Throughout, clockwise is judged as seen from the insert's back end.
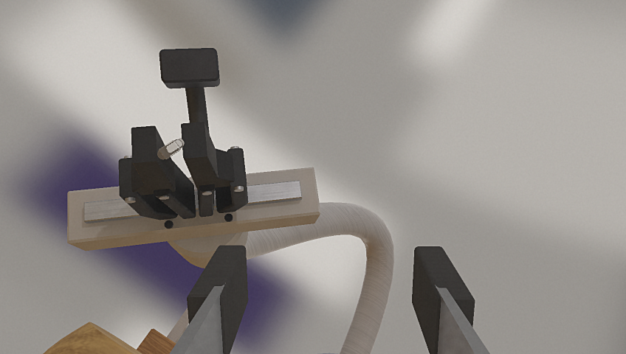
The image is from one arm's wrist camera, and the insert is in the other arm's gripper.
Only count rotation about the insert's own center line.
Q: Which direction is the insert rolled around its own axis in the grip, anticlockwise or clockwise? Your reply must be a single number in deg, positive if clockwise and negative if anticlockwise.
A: 28.9

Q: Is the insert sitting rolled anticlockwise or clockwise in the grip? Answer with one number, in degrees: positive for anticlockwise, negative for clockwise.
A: -28.9
